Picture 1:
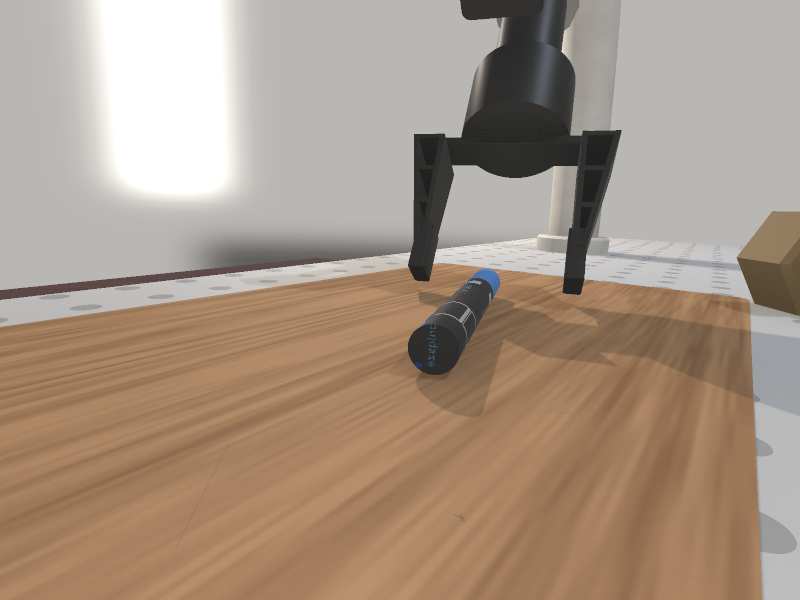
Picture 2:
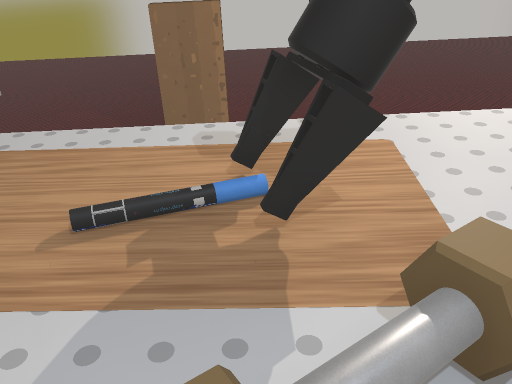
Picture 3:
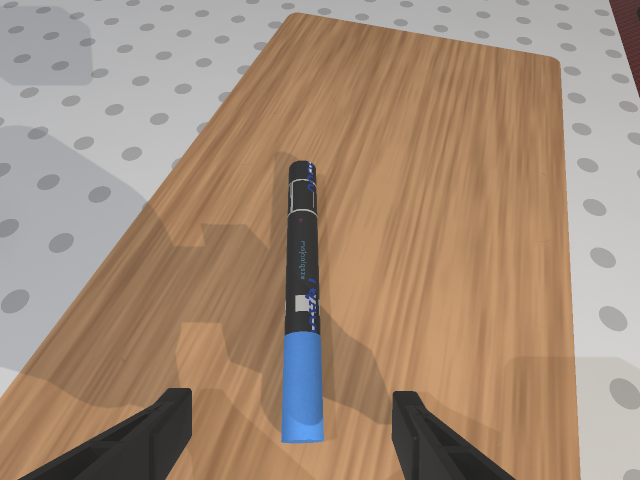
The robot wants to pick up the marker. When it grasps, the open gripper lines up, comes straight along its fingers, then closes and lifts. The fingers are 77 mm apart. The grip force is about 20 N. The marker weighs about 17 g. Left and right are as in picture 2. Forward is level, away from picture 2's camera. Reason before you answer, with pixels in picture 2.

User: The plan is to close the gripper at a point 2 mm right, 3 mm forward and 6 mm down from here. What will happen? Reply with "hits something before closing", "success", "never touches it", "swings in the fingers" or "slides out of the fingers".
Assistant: Open fingertips: (245, 169) and (274, 214)
Their height above the table: 5 mm
Way in: a finger hits the table at (289, 224).
Answer: hits something before closing
